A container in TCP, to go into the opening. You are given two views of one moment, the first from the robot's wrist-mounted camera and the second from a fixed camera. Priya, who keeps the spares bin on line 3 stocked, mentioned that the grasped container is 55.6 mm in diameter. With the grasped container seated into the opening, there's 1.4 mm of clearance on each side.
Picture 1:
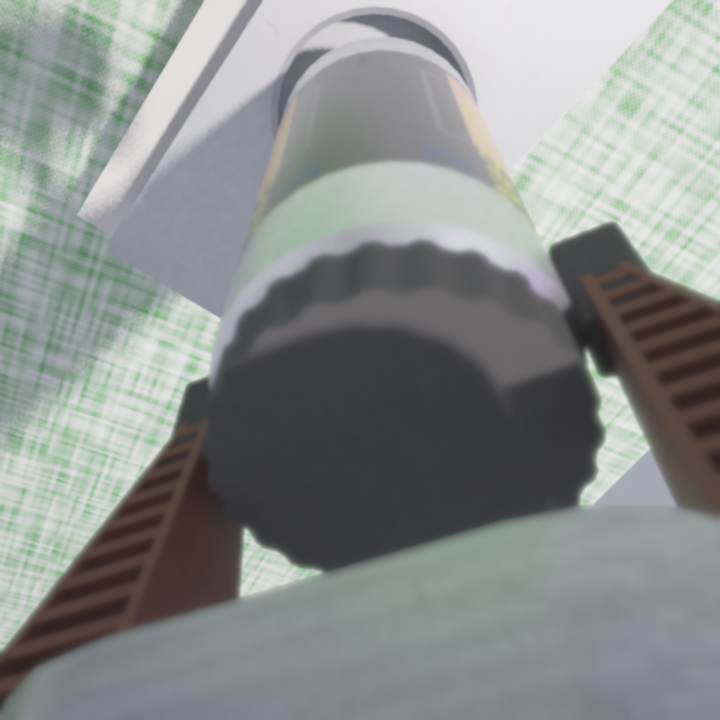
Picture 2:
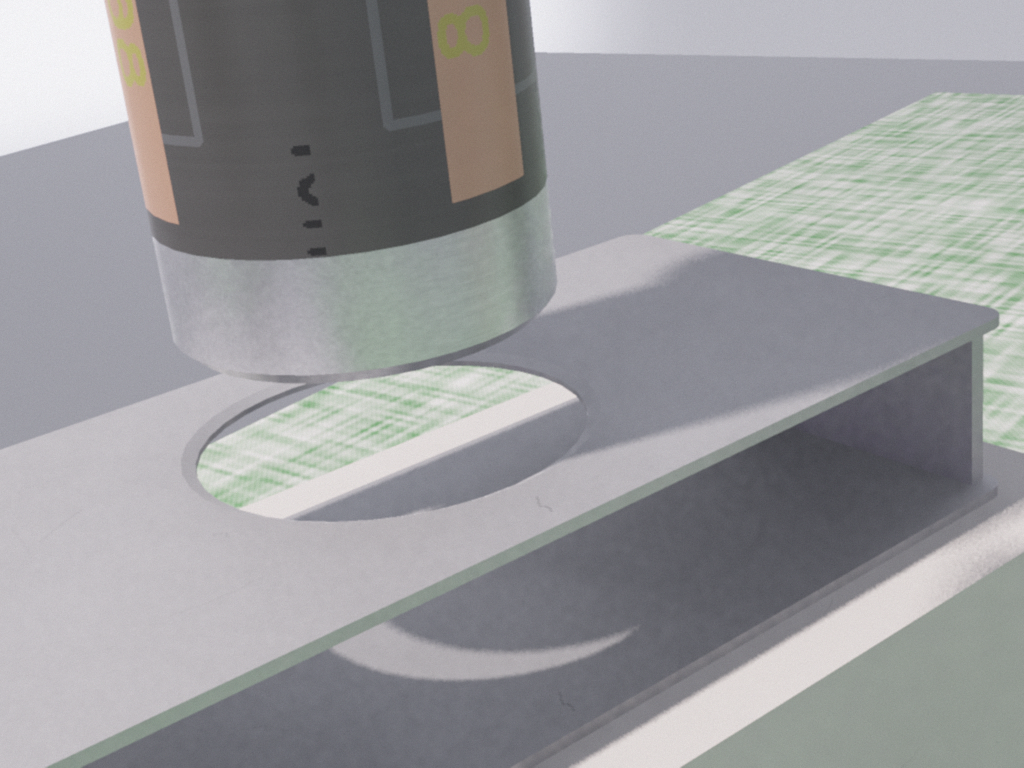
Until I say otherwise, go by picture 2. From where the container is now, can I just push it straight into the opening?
Yes. It's lined up and straight, so guide it straight in.
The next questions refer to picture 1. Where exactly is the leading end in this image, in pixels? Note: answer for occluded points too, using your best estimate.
(380, 141)
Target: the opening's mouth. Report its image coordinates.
(374, 120)
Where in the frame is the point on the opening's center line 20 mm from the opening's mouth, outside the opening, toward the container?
(376, 143)
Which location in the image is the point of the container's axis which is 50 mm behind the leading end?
(385, 215)
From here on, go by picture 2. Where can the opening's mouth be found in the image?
(391, 426)
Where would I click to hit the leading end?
(367, 313)
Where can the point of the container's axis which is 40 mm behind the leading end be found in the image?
(325, 35)
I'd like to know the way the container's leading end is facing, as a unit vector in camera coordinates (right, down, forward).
[0.10, 0.92, 0.38]
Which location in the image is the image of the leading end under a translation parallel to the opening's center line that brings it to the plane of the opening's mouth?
(384, 425)
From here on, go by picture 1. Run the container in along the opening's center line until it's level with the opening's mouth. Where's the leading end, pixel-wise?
(378, 121)
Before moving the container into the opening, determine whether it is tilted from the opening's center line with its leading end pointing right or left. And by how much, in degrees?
0°
